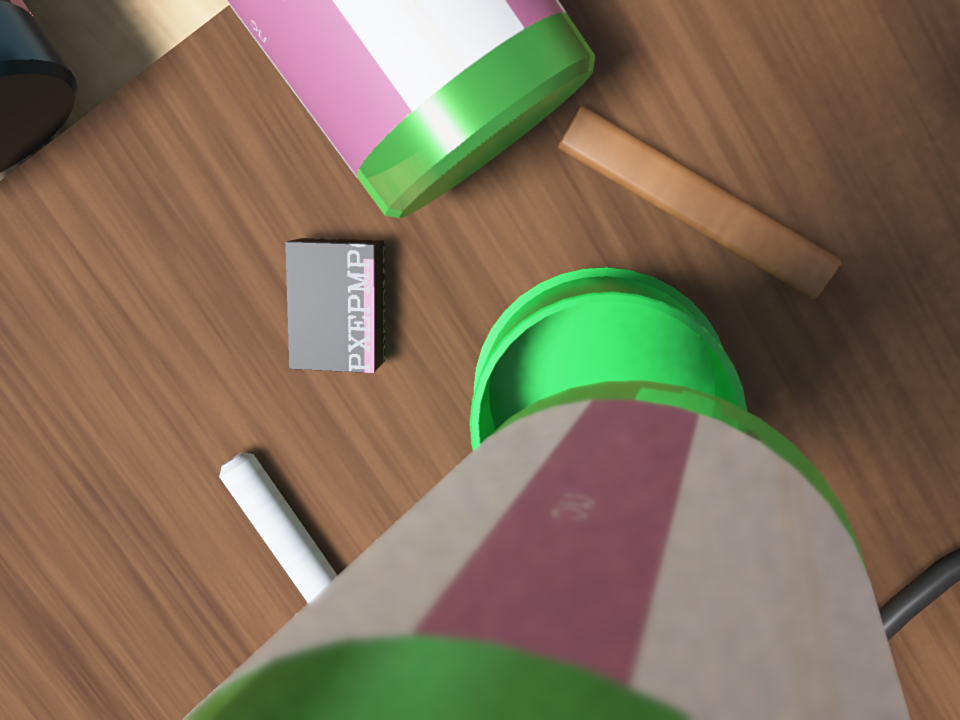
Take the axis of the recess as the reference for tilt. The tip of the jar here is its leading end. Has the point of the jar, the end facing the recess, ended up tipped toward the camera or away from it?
Away from it
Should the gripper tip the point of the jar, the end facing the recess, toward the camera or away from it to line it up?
Toward the camera
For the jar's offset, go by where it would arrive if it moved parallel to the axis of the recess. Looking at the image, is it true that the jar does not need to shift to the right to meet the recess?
Yes
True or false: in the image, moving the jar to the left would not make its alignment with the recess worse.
True
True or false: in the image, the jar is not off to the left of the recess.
True
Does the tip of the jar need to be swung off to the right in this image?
No.
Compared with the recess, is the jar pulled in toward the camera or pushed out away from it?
Pulled in
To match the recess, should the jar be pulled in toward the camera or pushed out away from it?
Pushed out
